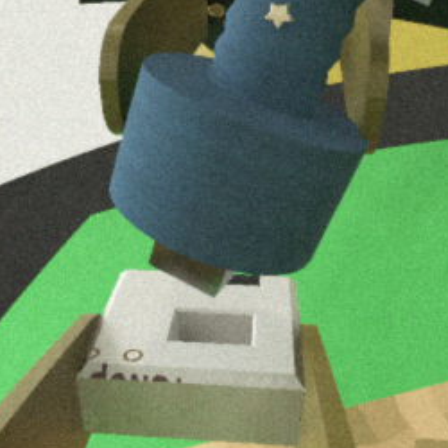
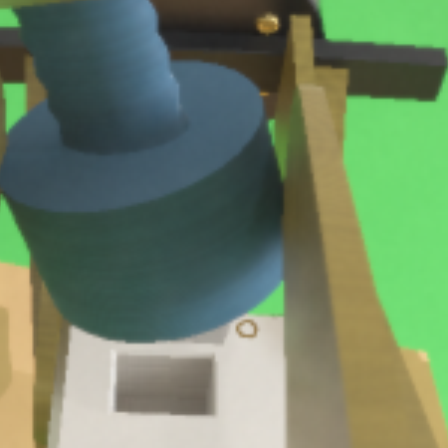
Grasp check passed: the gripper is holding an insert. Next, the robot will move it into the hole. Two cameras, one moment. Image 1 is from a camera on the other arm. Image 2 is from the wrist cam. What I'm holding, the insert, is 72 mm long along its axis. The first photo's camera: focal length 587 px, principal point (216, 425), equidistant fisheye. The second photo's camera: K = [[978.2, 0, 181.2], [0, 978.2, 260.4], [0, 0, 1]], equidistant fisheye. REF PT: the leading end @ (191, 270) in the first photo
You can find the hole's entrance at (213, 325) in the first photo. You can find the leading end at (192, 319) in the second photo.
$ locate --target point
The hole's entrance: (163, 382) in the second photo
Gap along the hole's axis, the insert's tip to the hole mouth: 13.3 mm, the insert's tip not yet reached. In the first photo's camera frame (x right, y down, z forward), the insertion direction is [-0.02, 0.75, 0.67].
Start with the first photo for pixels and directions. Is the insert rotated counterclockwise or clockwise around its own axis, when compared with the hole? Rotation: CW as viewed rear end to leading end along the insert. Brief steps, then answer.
Across its leading end, its midline runs from (161, 255) to (223, 286)
Matched to the hole, that would run from (157, 260) to (225, 281)
So it's rolled about 18° clockwise
Answer: Clockwise
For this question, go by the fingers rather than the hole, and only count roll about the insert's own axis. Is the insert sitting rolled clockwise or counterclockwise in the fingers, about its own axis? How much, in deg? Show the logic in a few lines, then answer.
Across its leading end, its midline runs from (161, 255) to (223, 286)
Square in the fingers, that would run from (158, 259) to (225, 282)
So it's rolled about 15° clockwise
Answer: Clockwise, 15°
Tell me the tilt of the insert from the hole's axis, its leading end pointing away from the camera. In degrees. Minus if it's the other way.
7
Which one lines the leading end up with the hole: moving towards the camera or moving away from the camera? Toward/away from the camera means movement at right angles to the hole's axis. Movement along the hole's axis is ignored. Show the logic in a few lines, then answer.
The first photo: leading end at (191, 270), hole at (213, 325)
The second photo: leading end at (192, 319), hole at (163, 382)
Let g be the gap along the axis, d the offset away from the first photo's camera, and s the offset to the right in the first photo
s ≈ -4.2 mm
In the first photo it looks 10.2 mm out along the axis: 0.85 g + 0.53 d + 0.01 s = 10.2
In the second photo it looks 9.8 mm out along the axis: 0.6 g - 0.8 d - 0.09 s = 9.8
Solving: g = 13.2 mm, d = -1.9 mm
Answer: Away
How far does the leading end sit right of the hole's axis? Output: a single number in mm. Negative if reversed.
-4.2
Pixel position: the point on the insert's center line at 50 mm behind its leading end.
(291, 13)
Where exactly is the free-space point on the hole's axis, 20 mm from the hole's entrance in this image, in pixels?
(214, 233)
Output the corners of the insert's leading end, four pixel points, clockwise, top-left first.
(149, 265), (172, 245), (232, 276), (213, 298)
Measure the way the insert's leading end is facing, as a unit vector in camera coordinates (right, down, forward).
[-0.31, 0.63, 0.72]
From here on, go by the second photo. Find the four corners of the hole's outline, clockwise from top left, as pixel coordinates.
(116, 351), (211, 355), (212, 413), (112, 410)
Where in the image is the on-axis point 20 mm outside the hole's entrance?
(167, 300)
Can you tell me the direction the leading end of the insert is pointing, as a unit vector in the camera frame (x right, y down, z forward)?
[0.26, 0.73, 0.63]
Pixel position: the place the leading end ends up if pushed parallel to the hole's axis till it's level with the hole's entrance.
(187, 371)
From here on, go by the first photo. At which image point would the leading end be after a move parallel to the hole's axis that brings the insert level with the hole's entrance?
(192, 330)
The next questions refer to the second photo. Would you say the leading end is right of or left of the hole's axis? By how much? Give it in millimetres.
Right, 3.9 mm
